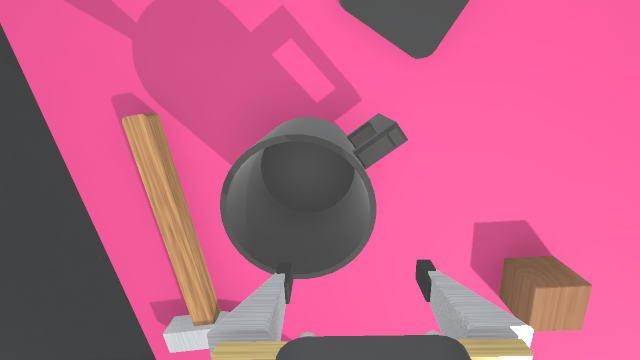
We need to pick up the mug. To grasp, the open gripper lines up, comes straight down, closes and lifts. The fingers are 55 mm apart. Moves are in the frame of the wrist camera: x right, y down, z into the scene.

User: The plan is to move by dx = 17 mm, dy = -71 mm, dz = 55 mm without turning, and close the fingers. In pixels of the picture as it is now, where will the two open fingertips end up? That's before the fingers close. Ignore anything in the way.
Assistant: [328, 134] and [415, 131]

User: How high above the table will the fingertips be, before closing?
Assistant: 47 mm

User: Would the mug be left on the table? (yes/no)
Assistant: yes

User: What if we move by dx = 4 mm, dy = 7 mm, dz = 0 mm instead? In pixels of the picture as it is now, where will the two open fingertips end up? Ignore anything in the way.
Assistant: [300, 288] and [423, 285]

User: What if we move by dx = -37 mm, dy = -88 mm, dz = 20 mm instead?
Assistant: [226, 91] and [331, 87]

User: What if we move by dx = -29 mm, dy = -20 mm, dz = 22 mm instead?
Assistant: [241, 221] and [346, 219]

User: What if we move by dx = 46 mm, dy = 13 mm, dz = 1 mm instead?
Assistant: [393, 298] and [515, 296]

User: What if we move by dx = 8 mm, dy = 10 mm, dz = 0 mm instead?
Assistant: [309, 292] and [432, 290]

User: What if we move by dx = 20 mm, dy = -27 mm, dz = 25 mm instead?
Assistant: [333, 206] and [437, 203]

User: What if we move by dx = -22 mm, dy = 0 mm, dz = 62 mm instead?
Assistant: [268, 242] and [351, 240]

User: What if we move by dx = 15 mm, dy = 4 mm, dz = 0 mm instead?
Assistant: [326, 281] and [449, 278]
